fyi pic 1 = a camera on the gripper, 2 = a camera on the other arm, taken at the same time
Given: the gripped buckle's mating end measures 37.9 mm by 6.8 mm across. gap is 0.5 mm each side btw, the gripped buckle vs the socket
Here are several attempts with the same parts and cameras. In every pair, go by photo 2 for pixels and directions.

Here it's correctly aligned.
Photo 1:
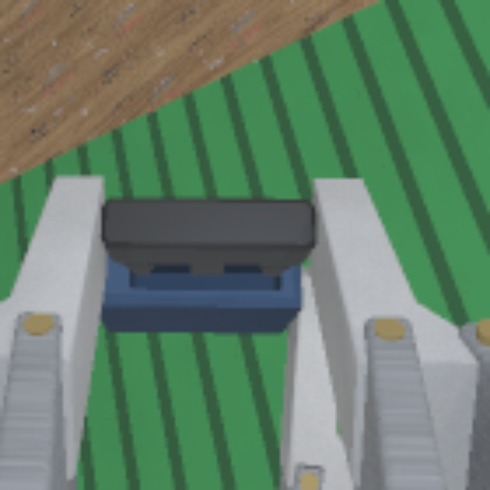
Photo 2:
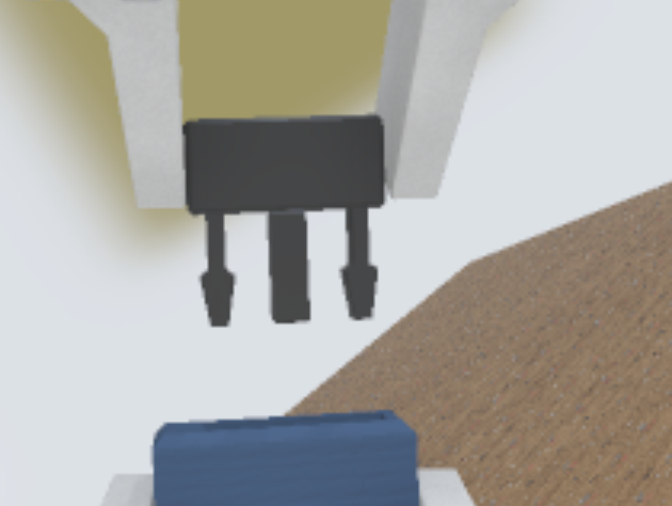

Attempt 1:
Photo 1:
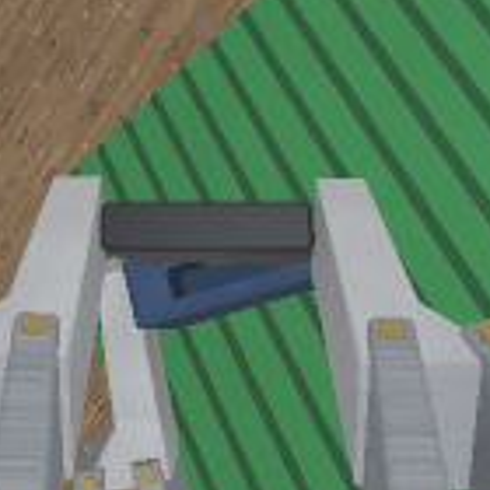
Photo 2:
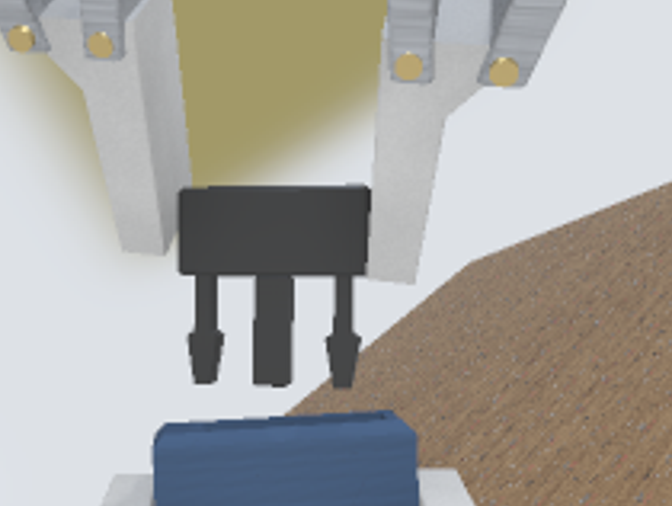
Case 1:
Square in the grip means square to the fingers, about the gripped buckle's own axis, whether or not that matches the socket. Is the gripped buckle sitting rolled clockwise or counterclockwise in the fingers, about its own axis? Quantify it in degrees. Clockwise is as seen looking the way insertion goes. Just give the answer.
0.6° clockwise
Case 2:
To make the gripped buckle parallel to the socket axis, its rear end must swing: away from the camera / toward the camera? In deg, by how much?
2.0° toward
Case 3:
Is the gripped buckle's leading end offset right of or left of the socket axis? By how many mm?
4 mm left
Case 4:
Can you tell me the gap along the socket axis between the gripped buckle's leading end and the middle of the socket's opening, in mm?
8

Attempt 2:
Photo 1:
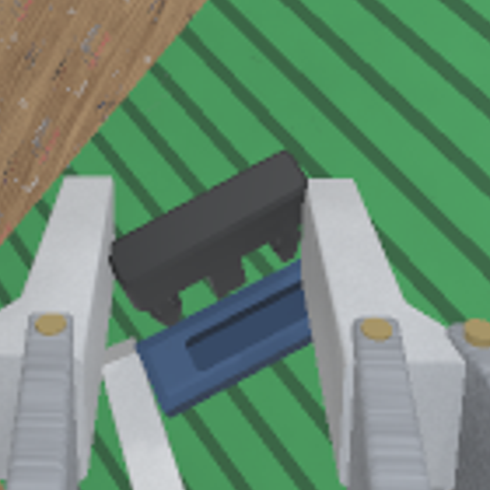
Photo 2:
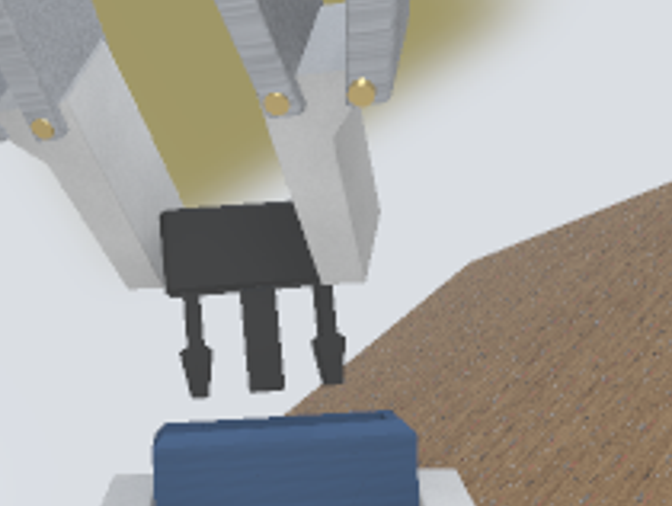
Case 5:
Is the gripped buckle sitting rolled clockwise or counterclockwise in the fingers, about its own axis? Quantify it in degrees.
27.6° counterclockwise
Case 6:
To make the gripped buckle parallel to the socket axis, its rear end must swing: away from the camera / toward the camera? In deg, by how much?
9.2° toward
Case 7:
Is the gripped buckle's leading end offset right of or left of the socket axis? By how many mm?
6 mm left
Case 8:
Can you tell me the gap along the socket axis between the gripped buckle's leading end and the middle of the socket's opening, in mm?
5

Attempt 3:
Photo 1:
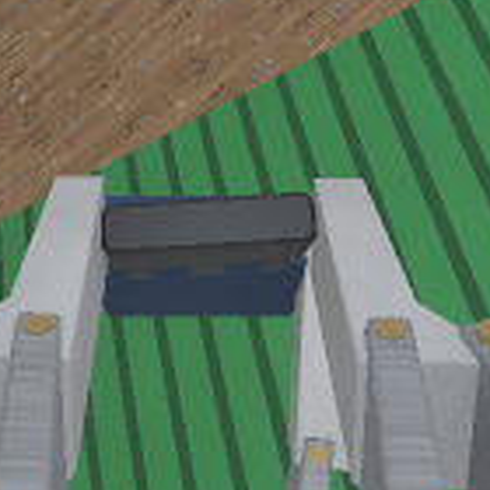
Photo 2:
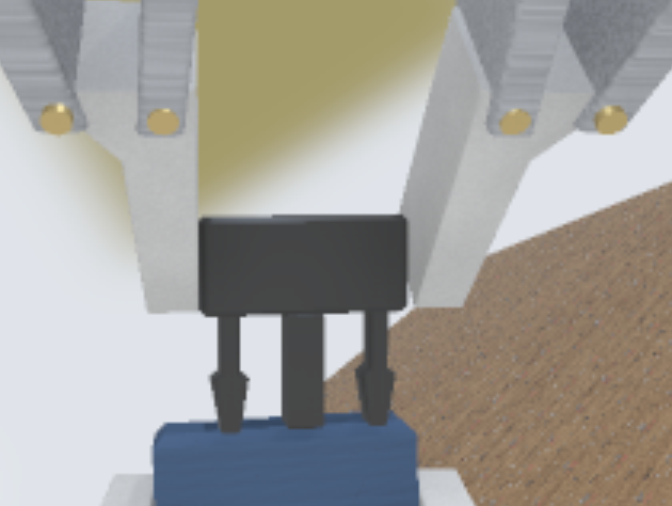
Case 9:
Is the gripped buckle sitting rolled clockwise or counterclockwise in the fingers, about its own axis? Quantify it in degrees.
4.2° counterclockwise
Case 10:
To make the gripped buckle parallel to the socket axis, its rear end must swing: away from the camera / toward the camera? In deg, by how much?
4.0° away
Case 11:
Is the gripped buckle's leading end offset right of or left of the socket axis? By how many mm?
2 mm right
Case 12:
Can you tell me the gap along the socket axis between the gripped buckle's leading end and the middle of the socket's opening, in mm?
1

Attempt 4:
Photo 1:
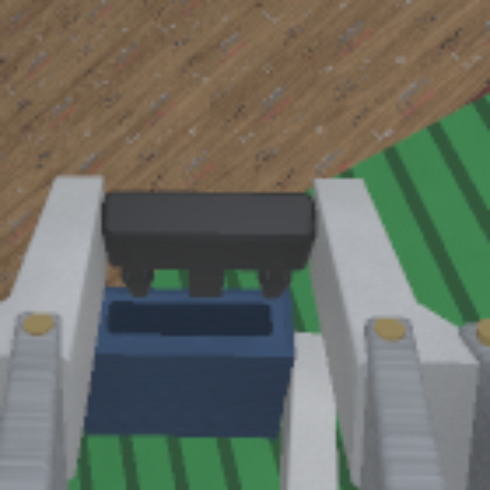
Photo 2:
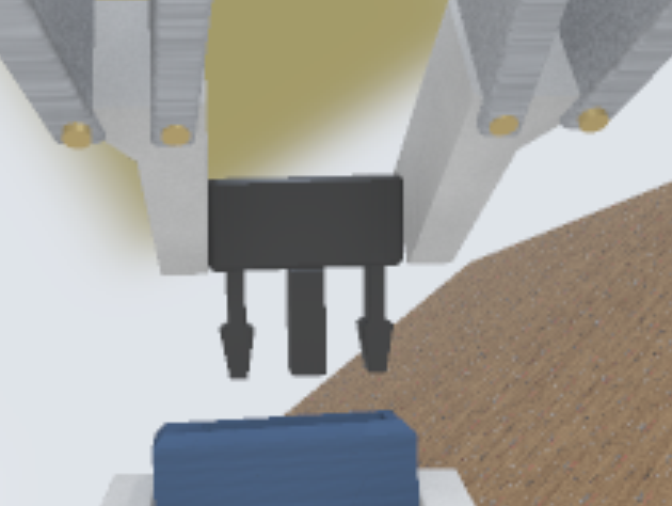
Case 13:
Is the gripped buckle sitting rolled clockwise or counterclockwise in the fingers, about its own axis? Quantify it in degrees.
0.0°
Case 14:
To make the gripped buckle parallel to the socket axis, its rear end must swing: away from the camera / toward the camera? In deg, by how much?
5.3° away
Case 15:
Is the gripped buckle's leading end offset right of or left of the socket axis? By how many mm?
3 mm right
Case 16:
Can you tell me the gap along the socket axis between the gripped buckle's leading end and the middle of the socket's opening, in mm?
10
